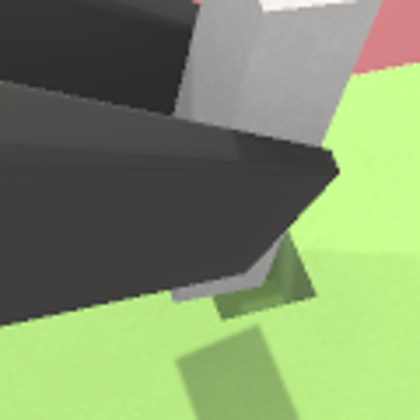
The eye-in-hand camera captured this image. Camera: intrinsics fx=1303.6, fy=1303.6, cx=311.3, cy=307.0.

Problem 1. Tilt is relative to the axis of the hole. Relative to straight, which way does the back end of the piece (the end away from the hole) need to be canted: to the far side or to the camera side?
Far side
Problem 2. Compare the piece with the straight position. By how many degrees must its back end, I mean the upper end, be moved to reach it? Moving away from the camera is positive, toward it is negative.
+5°
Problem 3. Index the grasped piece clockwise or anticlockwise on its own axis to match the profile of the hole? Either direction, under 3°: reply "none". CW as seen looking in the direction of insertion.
none
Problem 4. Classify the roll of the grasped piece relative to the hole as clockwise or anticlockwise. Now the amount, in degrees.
0°
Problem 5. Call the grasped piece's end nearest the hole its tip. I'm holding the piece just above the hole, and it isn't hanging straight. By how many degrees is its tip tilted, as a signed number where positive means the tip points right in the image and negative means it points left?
-8°
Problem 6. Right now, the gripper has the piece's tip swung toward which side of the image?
Left
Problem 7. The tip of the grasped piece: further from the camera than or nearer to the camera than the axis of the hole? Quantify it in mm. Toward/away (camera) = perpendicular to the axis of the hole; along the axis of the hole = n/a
4 mm nearer
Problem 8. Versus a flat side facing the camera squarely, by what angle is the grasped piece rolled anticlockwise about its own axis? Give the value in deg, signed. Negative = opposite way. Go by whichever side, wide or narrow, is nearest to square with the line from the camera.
+33
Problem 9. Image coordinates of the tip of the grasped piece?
[204, 254]
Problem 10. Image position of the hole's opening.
[253, 268]
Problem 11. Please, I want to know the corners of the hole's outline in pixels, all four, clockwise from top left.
[190, 241], [283, 219], [317, 296], [221, 321]
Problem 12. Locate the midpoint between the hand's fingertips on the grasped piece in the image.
[272, 158]
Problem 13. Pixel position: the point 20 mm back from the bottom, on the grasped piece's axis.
[237, 154]
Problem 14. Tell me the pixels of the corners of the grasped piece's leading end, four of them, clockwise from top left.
[146, 223], [233, 208], [262, 285], [174, 303]
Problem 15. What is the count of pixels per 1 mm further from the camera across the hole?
6.8
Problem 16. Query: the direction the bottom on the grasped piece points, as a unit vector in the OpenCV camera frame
[-0.24, 0.47, 0.85]
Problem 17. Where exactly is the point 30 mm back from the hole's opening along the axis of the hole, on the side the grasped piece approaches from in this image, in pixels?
[272, 97]
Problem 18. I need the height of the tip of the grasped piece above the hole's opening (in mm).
7
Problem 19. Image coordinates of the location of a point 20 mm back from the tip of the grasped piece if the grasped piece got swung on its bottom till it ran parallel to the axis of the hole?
[211, 138]
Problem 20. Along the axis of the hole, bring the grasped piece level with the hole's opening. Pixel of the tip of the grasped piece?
[202, 290]
